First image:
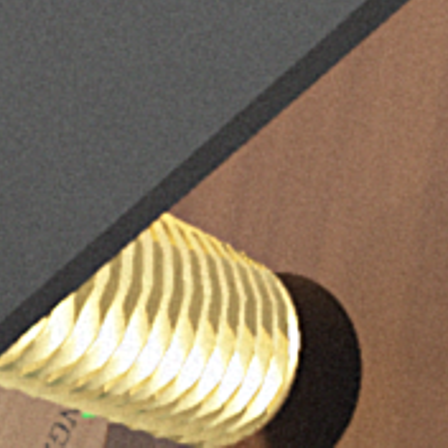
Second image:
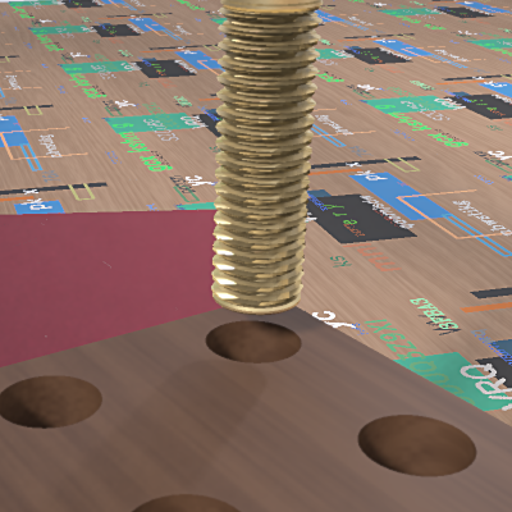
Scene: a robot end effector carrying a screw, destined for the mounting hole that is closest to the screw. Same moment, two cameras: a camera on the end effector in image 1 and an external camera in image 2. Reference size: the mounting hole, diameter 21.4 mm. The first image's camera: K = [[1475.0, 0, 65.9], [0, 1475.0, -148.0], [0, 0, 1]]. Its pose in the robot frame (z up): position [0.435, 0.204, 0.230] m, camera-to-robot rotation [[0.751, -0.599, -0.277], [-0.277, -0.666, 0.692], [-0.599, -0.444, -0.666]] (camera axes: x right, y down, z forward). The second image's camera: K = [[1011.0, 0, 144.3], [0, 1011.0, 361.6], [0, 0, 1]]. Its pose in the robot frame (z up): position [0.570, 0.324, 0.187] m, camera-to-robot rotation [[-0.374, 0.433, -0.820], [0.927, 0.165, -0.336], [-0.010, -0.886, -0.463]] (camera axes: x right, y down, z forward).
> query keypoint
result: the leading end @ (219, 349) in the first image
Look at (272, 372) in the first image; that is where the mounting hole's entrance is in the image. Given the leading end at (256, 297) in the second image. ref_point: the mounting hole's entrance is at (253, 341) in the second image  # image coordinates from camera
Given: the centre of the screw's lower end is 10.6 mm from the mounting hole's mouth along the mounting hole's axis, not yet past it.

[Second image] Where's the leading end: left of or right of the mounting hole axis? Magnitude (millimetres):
Right, 0.2 mm
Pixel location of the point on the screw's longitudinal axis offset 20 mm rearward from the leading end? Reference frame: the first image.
(105, 301)
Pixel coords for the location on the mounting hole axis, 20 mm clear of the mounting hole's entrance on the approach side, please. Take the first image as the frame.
(169, 330)
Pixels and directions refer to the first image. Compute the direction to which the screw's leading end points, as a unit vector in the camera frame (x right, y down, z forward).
[0.60, 0.45, 0.66]
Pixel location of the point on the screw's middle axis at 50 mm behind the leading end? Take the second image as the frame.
(267, 62)
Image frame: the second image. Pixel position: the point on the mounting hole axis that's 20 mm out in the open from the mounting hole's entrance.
(257, 257)
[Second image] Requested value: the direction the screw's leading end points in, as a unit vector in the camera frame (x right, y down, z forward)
[0.01, 0.89, 0.47]
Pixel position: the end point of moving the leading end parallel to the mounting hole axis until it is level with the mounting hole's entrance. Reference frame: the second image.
(254, 341)
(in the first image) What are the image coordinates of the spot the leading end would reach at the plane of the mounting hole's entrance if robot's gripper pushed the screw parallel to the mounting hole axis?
(271, 370)
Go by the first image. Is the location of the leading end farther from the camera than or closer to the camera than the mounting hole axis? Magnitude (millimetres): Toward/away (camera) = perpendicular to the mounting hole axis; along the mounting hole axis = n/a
Farther, 0.2 mm
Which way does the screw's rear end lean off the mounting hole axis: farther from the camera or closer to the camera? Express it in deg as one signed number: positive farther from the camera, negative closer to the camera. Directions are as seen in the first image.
0
